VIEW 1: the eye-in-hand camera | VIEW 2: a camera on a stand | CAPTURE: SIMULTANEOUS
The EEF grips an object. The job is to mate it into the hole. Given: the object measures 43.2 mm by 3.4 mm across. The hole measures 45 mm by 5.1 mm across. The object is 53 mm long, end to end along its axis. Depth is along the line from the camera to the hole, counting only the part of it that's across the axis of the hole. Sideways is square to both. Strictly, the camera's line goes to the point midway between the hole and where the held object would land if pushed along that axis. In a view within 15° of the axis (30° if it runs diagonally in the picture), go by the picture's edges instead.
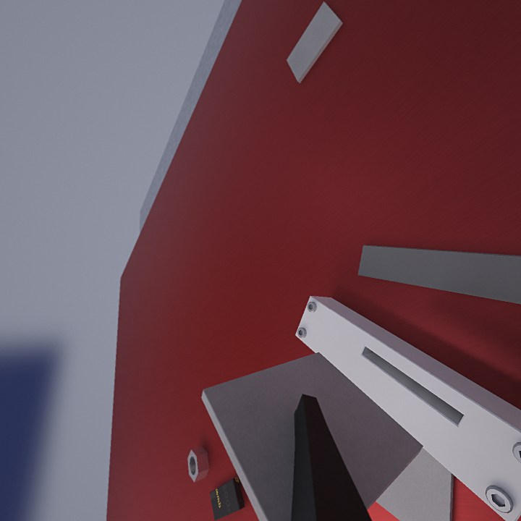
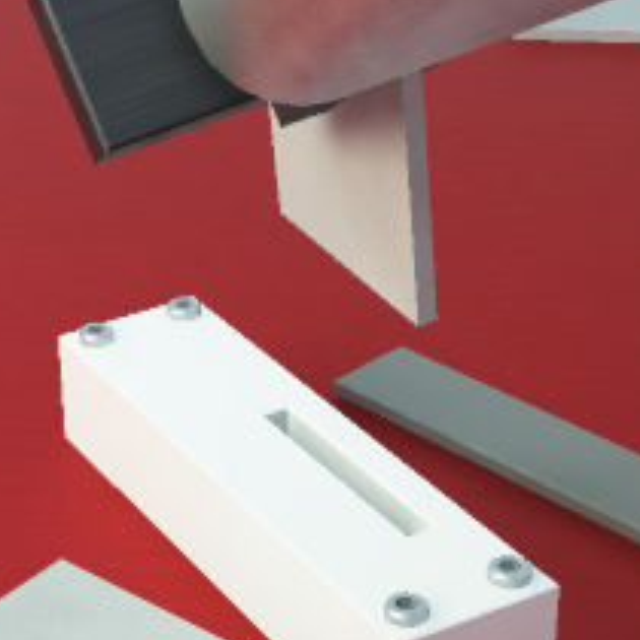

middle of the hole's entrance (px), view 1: (404, 380)
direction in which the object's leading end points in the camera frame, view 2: [0.17, 0.81, 0.56]
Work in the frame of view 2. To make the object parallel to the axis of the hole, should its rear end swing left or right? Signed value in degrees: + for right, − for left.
5
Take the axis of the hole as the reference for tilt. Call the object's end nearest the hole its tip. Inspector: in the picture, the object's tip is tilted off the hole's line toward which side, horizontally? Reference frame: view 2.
Right
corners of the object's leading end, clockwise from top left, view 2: (280, 213), (297, 206), (437, 320), (418, 328)
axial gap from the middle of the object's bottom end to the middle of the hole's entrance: 39.0 mm
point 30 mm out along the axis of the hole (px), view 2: (346, 313)
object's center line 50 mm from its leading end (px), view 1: (247, 457)
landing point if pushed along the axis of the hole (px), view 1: (406, 378)
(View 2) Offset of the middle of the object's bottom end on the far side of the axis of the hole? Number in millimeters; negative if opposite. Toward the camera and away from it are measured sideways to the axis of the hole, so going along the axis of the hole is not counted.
0.3
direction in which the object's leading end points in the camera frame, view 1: [0.80, 0.01, 0.60]
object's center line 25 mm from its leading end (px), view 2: (343, 130)
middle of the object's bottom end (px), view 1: (360, 394)
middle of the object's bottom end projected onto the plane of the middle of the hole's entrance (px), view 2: (352, 466)
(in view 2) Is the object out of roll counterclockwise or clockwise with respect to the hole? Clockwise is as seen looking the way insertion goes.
clockwise
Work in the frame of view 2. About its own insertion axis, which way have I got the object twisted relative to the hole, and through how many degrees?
Clockwise, through 3 degrees.
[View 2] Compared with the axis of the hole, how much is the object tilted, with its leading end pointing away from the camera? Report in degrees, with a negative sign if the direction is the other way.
6
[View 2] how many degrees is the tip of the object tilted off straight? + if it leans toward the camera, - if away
-6°
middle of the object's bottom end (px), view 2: (355, 264)
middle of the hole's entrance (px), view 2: (344, 467)
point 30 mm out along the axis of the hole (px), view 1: (370, 391)
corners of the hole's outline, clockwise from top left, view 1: (364, 346), (463, 415), (457, 425), (361, 354)
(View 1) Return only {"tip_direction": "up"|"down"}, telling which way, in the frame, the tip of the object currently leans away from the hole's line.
{"tip_direction": "up"}
